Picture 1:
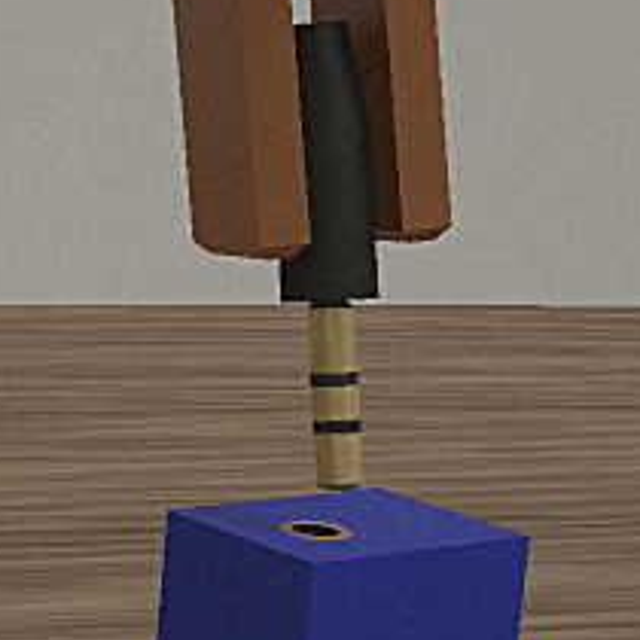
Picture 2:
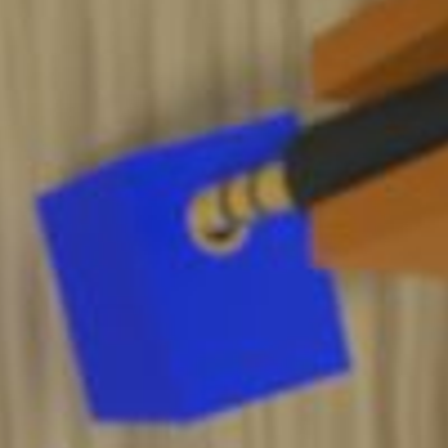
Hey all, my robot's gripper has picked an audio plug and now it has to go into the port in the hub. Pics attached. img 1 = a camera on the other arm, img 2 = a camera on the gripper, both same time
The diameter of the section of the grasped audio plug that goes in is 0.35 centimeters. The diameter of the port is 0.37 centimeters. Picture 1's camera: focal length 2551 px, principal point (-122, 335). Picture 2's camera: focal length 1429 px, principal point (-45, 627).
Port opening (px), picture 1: (315, 530)
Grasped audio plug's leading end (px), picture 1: (340, 489)
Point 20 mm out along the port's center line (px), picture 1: (340, 269)
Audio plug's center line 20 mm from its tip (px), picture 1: (325, 219)
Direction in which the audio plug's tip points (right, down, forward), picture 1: [0.06, 1.00, 0.02]
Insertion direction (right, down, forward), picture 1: [-0.06, 0.98, 0.17]
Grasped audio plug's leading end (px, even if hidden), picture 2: (205, 212)
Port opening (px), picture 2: (219, 219)
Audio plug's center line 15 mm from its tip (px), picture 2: (331, 170)
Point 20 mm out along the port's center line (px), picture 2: (344, 182)
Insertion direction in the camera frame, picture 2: [-0.26, -0.14, 0.95]
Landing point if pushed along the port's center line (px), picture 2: (184, 219)
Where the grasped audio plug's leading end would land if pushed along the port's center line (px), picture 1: (335, 541)
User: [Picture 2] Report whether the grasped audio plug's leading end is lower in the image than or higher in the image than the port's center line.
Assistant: Higher
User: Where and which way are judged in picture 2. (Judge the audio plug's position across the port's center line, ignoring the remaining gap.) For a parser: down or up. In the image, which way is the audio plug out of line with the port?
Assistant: up
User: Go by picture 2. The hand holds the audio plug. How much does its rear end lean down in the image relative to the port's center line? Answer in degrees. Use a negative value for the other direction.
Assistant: -0.6
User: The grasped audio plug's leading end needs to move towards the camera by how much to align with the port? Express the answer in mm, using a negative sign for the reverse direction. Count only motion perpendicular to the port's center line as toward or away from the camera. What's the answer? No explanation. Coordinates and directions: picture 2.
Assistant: -3
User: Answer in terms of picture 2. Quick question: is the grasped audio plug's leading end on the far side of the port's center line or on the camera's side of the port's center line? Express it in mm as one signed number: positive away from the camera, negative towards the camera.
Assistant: -3
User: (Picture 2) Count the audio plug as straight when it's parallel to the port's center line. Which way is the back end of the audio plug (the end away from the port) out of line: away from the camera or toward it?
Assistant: Away from the camera
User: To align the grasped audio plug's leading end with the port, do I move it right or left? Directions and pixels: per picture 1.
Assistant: Left
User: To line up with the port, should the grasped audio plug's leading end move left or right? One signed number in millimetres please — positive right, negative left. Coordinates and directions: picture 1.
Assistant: -2
